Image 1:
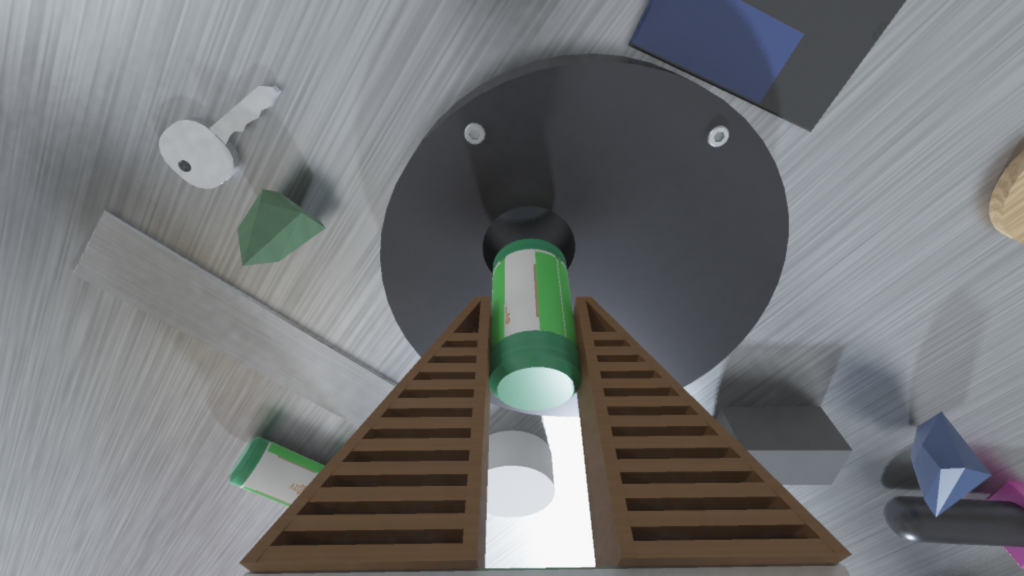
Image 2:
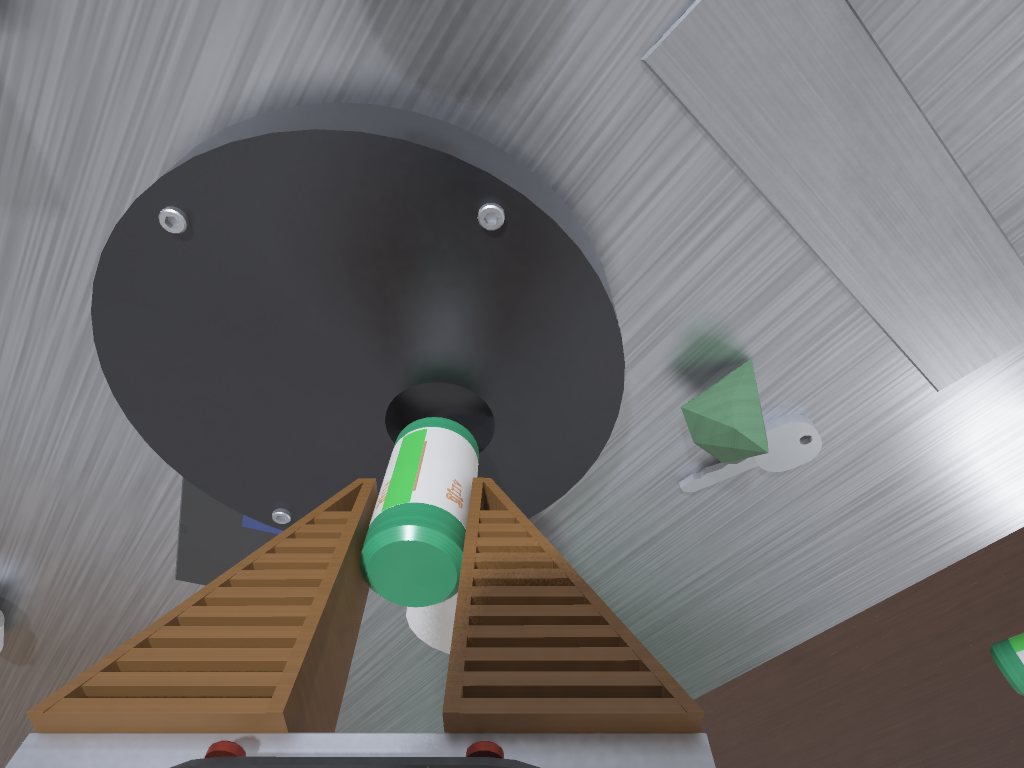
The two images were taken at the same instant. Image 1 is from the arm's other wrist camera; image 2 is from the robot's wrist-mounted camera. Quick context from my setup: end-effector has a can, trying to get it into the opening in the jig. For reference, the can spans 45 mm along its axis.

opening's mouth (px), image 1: [528, 249]
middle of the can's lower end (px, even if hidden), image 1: [529, 263]
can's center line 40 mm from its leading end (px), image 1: [534, 371]
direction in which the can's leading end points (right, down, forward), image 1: [-0.02, -0.69, 0.72]
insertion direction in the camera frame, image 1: [-0.01, -0.54, 0.84]
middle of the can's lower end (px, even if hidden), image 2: [437, 449]
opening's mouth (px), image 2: [440, 425]
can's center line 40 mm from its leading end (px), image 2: [415, 556]
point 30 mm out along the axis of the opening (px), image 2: [429, 510]
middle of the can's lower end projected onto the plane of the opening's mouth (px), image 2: [440, 425]
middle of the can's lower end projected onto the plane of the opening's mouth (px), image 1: [528, 248]
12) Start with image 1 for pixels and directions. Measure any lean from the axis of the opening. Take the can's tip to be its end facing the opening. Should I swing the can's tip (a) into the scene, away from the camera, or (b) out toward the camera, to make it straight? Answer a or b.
a
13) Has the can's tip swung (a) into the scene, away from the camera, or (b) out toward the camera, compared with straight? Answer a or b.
b
